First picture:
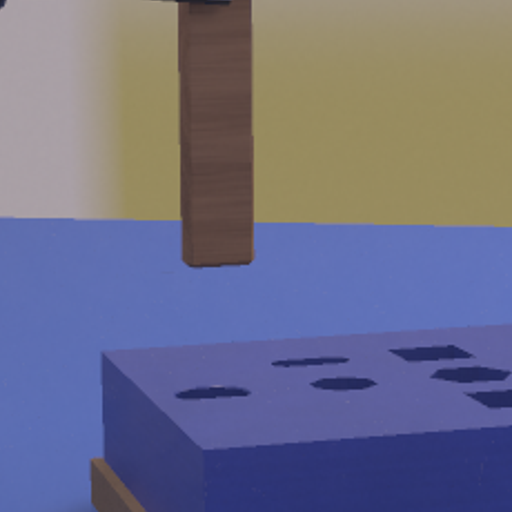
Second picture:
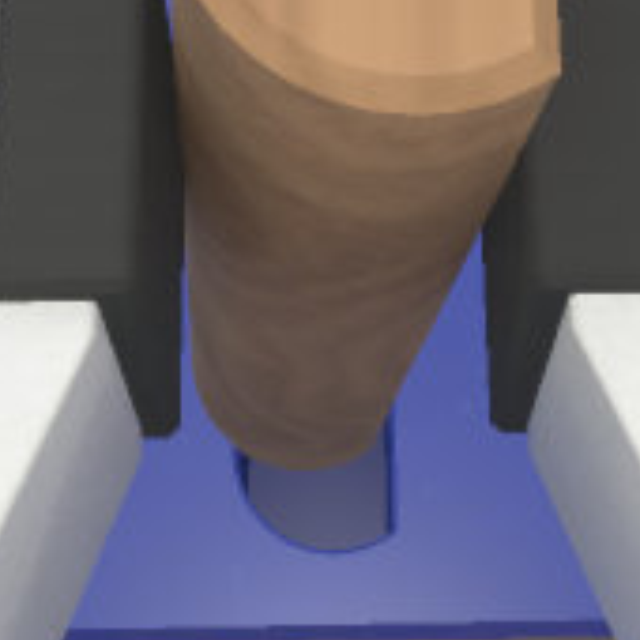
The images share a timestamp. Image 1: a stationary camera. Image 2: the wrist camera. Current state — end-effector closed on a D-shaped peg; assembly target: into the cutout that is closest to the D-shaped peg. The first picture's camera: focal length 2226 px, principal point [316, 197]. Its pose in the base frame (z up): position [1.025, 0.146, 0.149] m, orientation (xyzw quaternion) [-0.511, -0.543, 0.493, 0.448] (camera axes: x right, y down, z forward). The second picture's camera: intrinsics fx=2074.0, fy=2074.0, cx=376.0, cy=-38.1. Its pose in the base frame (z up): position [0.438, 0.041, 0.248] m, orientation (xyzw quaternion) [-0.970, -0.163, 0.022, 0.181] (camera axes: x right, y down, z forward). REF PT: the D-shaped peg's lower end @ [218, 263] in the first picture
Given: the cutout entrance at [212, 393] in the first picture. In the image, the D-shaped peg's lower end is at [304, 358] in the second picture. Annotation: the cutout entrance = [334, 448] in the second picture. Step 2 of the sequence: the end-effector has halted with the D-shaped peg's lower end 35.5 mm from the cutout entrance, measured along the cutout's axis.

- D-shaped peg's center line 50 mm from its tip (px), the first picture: [215, 82]
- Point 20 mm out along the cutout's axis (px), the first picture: [210, 321]
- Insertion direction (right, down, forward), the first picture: [0.02, 0.99, 0.11]
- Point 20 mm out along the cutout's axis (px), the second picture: [333, 419]
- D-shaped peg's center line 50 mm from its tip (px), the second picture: [334, 224]
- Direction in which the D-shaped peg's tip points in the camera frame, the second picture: [-0.07, 0.36, 0.93]
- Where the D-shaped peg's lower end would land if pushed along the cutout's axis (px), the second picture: [309, 419]
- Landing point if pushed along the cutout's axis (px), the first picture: [221, 390]
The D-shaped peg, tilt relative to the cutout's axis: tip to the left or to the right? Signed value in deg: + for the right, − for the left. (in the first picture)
-1
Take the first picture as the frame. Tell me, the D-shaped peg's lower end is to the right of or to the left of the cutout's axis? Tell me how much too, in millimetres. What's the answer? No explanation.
Right, 2.4 mm
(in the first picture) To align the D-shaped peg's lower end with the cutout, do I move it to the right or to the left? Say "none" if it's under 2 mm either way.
Left
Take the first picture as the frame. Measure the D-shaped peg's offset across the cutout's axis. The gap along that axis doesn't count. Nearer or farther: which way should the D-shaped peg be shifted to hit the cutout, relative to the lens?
Nearer
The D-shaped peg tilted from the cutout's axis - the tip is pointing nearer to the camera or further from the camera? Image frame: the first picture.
Further
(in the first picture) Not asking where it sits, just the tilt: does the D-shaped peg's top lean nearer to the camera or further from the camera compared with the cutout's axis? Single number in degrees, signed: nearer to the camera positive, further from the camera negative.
3
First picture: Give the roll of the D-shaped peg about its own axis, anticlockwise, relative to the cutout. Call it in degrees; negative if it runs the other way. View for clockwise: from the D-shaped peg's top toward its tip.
0
